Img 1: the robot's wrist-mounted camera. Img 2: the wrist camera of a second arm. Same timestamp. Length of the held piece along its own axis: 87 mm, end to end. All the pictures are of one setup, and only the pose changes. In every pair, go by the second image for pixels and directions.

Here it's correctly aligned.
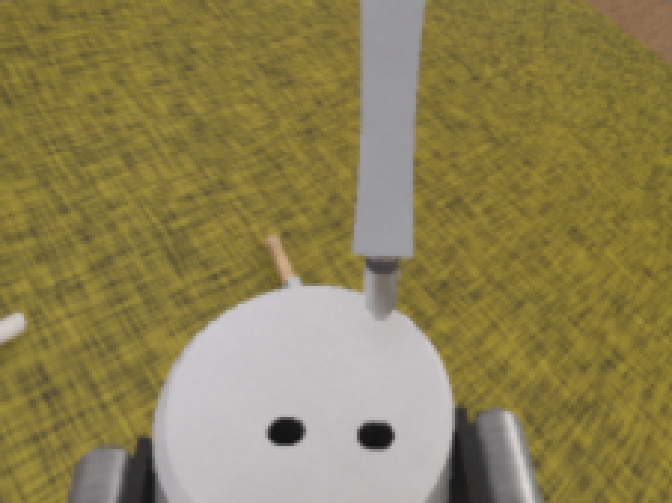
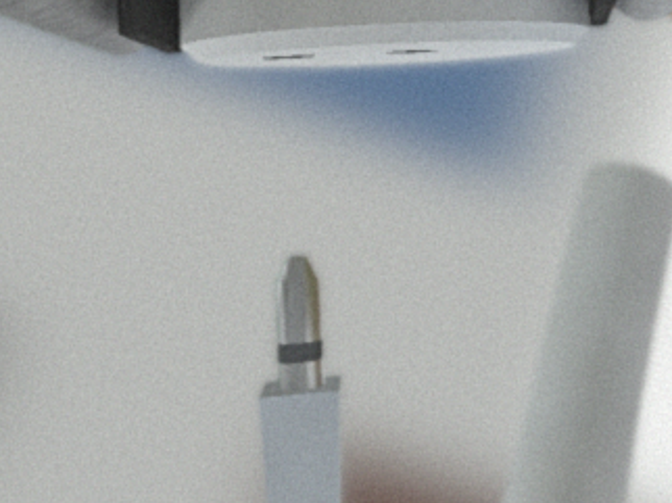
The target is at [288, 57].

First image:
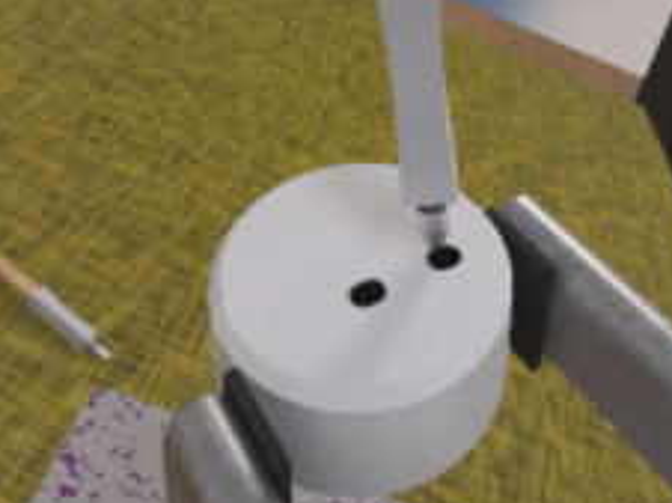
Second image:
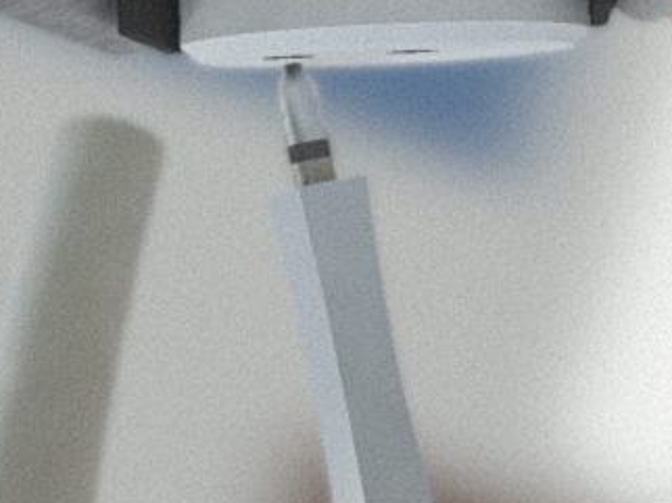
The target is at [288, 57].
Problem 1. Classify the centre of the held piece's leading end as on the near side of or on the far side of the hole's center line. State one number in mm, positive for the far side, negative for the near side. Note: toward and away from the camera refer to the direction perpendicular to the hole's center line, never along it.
2.5
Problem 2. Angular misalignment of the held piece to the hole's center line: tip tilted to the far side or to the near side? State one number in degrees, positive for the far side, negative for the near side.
6
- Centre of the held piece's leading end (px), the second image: [291, 64]
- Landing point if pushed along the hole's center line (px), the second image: [291, 58]

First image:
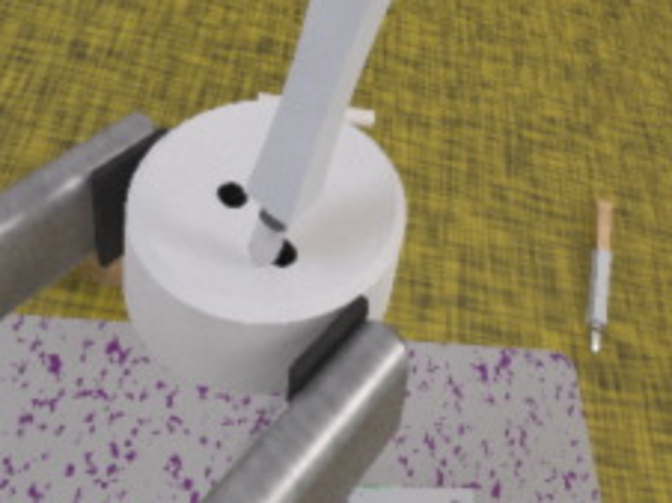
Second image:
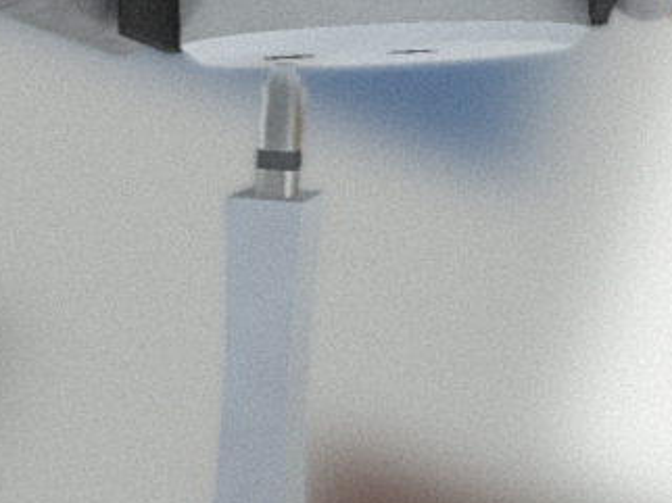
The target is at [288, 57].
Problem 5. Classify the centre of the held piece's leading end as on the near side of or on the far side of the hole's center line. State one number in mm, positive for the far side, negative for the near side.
-4.2
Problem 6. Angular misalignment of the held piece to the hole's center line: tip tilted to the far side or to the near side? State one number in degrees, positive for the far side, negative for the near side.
-7
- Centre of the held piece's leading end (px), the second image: [284, 63]
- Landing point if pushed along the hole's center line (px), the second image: [283, 55]

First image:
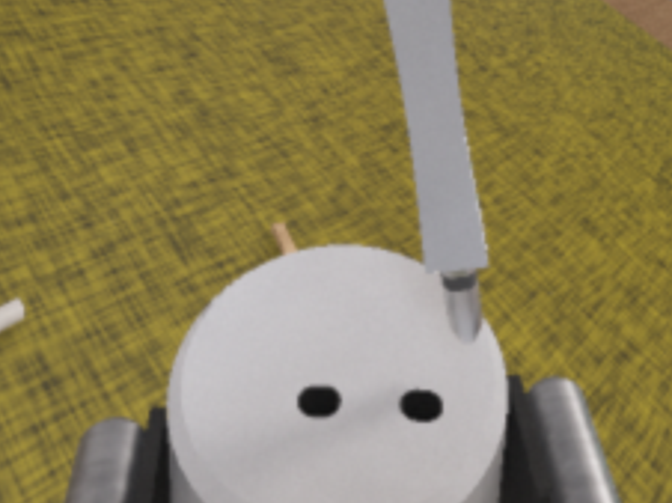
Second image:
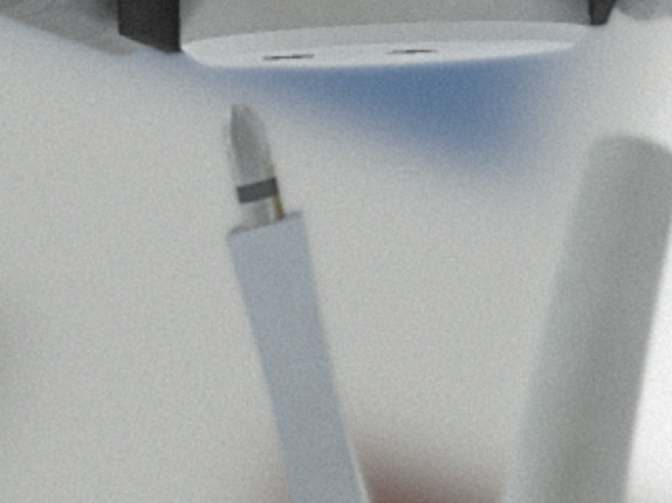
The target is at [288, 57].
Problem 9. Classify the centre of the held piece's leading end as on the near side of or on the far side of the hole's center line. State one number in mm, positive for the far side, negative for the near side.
6.7
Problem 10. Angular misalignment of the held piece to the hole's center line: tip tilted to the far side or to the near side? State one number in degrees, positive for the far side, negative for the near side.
-3
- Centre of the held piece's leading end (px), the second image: [237, 103]
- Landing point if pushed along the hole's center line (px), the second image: [235, 62]

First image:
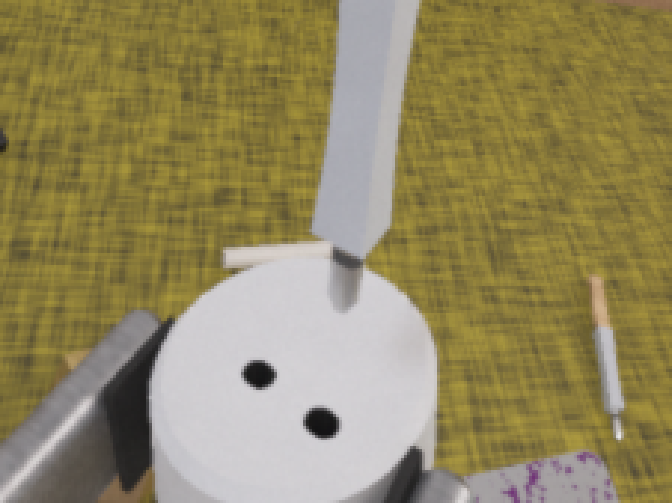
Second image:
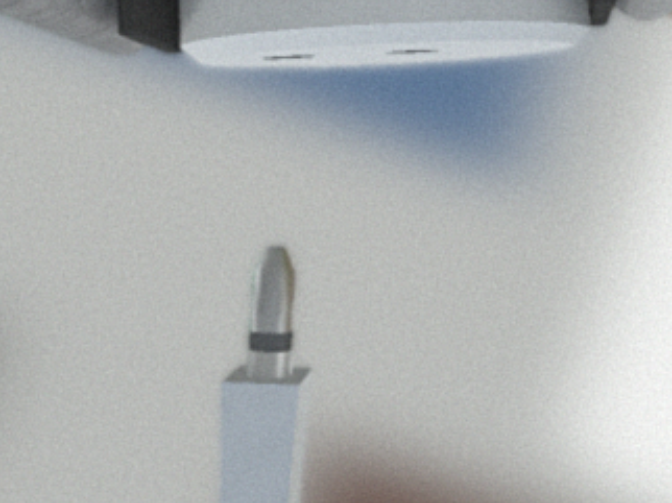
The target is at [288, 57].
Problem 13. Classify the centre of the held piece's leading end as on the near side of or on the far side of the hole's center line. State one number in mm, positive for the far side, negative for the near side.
1.8
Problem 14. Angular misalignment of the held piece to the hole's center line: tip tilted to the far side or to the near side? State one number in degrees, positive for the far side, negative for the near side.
-3
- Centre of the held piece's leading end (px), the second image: [276, 245]
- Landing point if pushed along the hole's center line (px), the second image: [269, 59]

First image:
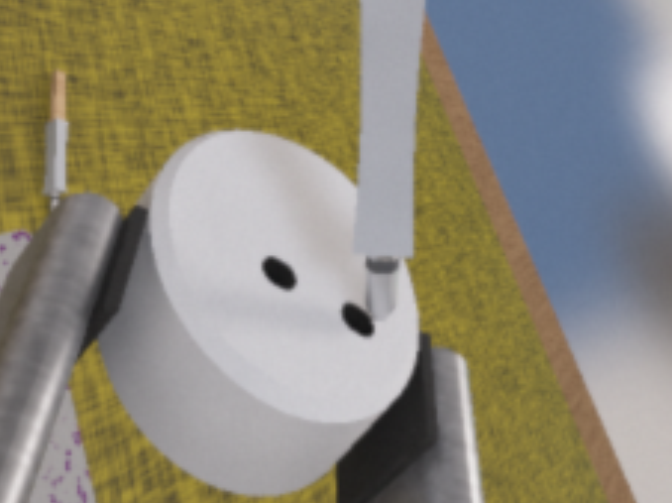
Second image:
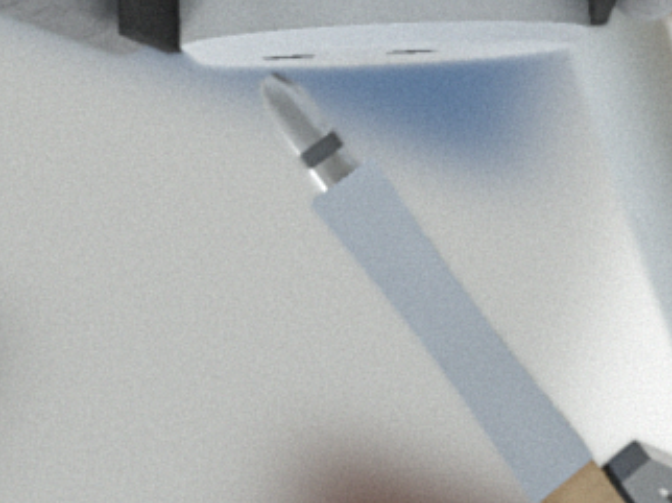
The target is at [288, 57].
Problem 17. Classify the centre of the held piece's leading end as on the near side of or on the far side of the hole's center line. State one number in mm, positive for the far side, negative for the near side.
0.6
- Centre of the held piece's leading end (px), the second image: [266, 76]
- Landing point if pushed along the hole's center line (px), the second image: [265, 58]
